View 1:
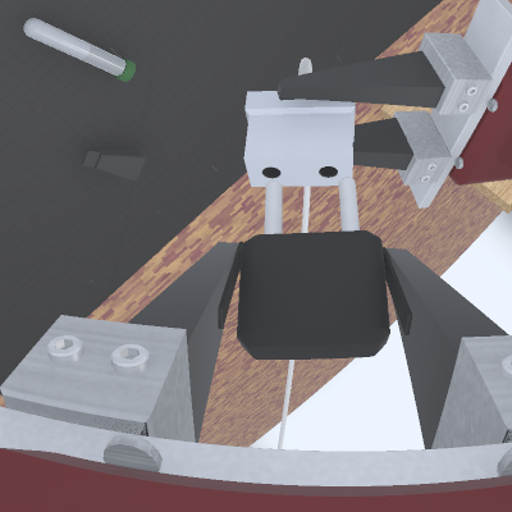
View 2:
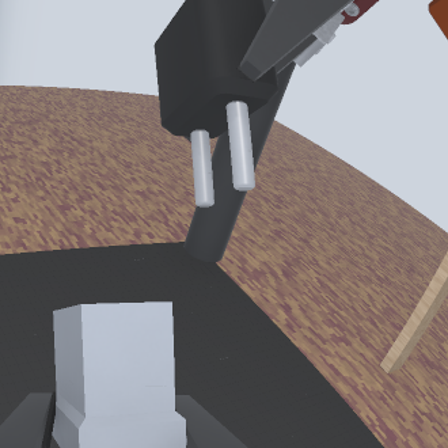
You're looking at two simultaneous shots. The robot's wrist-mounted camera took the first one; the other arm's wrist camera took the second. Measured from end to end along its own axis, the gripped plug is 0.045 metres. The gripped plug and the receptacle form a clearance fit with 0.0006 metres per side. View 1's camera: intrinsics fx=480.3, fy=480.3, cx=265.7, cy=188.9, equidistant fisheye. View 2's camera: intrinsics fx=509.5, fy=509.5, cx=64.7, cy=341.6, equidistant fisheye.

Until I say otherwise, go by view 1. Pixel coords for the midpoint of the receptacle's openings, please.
(299, 172)
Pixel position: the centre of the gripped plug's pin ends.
(310, 182)
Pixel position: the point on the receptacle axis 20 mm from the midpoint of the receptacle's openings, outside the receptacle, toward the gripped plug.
(297, 224)
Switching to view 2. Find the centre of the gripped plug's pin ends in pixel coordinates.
(223, 197)
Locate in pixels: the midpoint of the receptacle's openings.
(104, 306)
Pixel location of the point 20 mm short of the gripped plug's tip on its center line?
(215, 110)
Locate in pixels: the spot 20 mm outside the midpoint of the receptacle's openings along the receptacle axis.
(99, 210)
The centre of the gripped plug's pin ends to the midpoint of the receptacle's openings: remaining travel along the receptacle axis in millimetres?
22 mm
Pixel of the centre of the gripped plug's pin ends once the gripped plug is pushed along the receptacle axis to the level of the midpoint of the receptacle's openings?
(230, 302)
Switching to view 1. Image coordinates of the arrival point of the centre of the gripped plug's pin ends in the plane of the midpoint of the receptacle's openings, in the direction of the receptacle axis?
(311, 119)
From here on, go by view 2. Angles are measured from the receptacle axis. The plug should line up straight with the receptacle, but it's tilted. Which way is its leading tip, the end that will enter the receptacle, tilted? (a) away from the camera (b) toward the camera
a
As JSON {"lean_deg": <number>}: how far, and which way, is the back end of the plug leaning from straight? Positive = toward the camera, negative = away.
{"lean_deg": 2}
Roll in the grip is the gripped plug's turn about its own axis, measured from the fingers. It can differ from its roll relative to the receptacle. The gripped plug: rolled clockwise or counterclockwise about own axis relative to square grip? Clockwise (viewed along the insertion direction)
Counterclockwise
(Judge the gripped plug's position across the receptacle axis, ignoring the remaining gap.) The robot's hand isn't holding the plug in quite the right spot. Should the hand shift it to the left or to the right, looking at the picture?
It should shift it to the left.
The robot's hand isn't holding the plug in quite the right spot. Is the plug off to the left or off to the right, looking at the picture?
It's off to the right.
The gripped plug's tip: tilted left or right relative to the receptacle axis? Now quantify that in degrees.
1° left
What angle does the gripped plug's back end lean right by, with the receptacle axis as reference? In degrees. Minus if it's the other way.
+1
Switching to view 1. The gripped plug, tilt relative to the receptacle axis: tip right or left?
Left
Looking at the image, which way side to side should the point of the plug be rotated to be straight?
Right
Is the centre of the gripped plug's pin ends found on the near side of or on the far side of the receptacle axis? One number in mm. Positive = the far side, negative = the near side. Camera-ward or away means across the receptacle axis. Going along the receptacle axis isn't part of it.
-26
